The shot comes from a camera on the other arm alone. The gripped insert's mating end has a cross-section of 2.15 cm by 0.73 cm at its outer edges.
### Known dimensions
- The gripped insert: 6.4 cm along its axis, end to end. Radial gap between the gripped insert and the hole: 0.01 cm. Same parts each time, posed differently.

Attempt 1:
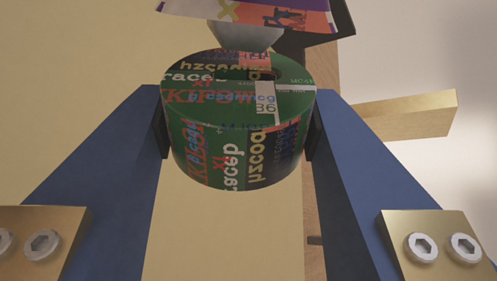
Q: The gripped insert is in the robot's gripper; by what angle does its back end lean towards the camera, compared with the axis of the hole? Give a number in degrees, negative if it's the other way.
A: -9

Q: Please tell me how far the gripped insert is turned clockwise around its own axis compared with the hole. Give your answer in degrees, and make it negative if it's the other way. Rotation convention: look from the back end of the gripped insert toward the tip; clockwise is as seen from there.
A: 0

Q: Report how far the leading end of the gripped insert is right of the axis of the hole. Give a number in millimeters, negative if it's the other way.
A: -1

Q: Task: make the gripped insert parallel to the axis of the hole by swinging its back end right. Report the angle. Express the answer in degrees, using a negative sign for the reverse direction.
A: -5
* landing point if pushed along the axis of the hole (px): [242, 78]

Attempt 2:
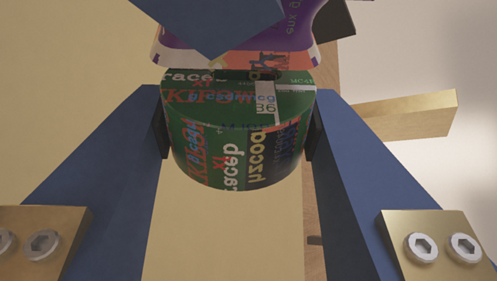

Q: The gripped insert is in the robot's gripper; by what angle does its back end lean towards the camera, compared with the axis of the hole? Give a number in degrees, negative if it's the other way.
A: 7

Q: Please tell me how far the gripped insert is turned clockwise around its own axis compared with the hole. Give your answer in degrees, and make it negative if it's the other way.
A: -2

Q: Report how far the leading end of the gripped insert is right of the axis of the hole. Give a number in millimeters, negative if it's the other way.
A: -3

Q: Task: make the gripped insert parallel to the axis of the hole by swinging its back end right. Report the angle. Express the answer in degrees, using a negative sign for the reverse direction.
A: -1
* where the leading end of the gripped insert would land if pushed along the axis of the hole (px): [235, 74]

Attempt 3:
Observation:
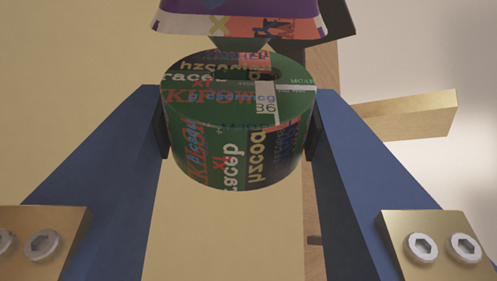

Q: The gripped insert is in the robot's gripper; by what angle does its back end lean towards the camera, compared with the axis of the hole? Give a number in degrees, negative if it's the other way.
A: 0

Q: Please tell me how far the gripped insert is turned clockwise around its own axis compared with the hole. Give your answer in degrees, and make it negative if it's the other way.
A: 0

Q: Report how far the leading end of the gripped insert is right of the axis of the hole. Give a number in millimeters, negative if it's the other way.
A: -2

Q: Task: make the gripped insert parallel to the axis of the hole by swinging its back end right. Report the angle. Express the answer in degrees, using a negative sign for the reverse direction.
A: 0
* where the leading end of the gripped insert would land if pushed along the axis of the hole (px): [238, 72]

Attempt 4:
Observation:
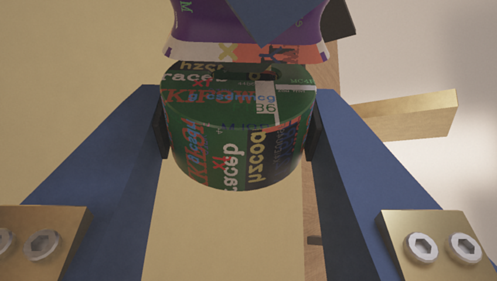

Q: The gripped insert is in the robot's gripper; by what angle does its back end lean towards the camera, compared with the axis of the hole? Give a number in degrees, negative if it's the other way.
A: 0

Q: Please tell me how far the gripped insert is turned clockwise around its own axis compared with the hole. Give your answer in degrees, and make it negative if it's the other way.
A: 0

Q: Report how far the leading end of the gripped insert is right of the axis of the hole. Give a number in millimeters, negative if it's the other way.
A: 0

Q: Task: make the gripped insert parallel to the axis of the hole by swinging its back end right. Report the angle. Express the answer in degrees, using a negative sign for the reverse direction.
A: 0
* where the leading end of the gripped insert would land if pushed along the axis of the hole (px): [245, 72]

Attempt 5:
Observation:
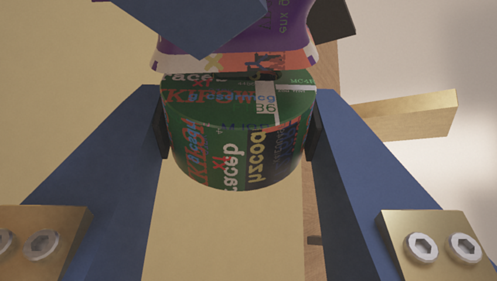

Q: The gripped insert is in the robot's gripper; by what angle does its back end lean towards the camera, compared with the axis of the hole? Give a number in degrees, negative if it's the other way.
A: 4

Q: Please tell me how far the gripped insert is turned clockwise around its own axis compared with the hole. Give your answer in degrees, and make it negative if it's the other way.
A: 0

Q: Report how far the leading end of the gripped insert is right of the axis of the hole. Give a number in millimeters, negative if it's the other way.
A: -3

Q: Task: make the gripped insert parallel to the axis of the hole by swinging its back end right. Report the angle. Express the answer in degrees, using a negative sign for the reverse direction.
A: 4
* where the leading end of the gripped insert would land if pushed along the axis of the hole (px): [236, 74]

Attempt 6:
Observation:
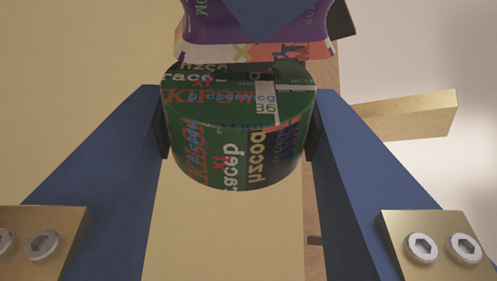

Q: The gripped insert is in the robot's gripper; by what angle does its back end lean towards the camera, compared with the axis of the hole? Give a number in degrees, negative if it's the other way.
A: 0

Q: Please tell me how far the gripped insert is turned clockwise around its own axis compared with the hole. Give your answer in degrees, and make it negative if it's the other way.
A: -8

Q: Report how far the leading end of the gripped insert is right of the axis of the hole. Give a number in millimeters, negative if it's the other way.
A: 2

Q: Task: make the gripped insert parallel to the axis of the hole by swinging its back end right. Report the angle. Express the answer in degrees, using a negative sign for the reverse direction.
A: 0
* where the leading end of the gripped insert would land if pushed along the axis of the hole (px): [250, 70]

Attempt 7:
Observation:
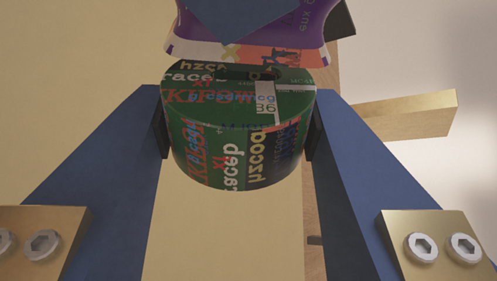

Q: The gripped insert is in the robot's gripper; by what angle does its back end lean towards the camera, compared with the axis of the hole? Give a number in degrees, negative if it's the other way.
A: 2

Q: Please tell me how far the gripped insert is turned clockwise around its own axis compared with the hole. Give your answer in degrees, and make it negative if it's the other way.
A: 0

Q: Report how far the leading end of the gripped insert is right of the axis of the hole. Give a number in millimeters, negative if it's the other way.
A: 0

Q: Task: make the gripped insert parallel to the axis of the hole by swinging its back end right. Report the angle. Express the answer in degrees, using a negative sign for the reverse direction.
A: -3
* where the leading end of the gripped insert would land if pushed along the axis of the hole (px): [245, 72]

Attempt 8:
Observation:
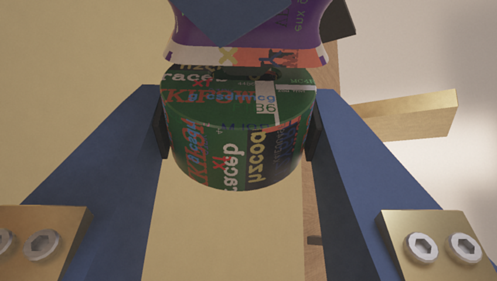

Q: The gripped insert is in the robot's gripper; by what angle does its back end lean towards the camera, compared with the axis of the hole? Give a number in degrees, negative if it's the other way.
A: 0

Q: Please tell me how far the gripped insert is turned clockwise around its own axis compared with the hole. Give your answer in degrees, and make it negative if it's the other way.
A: 0

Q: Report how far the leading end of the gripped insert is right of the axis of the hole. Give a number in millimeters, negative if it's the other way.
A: 0

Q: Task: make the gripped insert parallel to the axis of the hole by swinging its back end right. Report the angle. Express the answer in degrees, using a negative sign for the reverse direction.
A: 0
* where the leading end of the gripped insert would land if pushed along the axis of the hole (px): [245, 72]
